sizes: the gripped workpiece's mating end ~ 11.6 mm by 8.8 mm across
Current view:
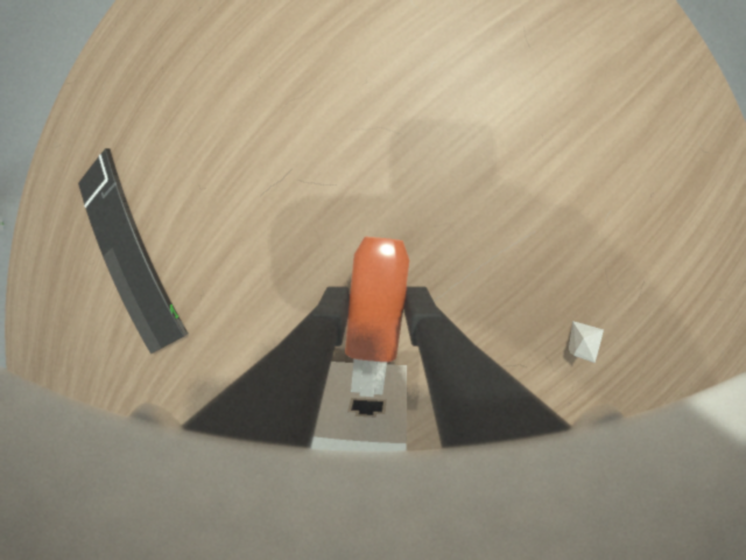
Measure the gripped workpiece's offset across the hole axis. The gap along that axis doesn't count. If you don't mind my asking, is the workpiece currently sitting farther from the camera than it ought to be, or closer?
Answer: closer

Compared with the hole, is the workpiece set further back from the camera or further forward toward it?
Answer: Further forward

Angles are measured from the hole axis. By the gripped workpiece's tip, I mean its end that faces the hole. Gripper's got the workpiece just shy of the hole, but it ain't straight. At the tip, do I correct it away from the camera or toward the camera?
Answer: Away

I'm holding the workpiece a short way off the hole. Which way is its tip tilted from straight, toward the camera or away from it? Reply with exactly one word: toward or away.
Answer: toward

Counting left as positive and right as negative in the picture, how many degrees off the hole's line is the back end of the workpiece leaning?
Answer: -6.3°

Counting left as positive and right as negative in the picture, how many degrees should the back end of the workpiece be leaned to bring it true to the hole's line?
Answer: 6.3°

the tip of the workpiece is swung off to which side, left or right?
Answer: left
